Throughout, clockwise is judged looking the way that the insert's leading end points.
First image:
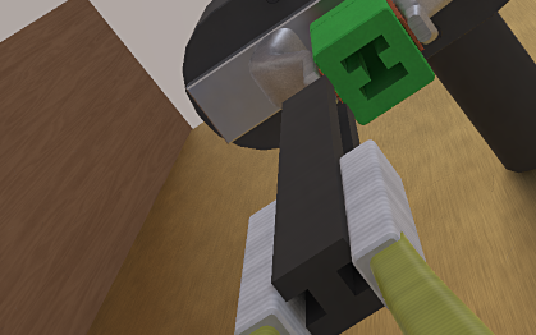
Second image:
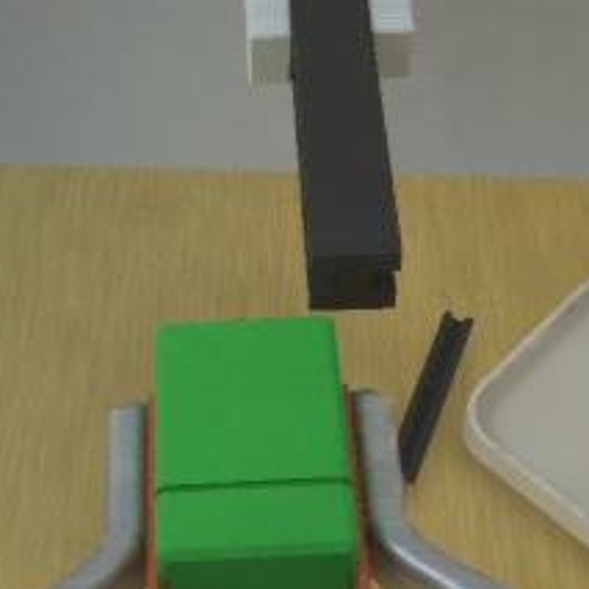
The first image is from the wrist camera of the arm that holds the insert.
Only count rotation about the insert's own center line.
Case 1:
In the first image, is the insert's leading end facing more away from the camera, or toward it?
away
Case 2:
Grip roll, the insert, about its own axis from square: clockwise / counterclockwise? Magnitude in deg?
0°
